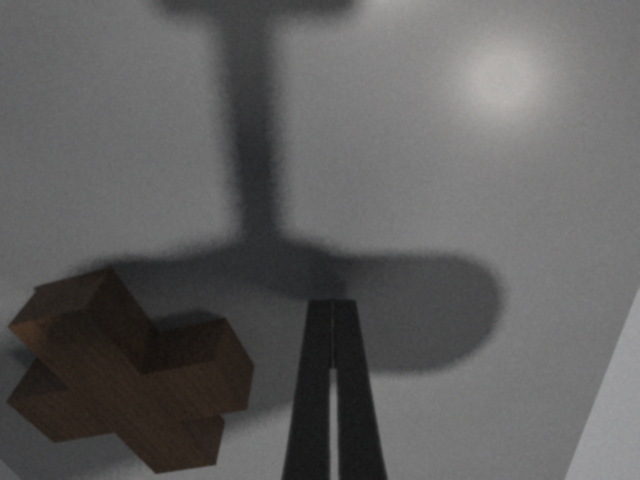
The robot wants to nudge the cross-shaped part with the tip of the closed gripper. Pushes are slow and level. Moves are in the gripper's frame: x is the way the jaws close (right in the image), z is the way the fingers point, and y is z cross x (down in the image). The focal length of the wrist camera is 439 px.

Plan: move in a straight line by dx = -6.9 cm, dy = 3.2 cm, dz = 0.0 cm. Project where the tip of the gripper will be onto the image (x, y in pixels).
(153, 368)

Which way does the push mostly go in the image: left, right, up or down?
left

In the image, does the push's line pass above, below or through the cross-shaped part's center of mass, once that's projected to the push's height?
Through it

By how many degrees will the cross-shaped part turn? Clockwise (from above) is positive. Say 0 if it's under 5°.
0

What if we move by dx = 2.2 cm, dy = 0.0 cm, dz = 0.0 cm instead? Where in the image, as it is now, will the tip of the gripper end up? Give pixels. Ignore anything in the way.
(397, 305)

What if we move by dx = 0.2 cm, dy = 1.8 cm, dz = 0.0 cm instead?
(339, 342)
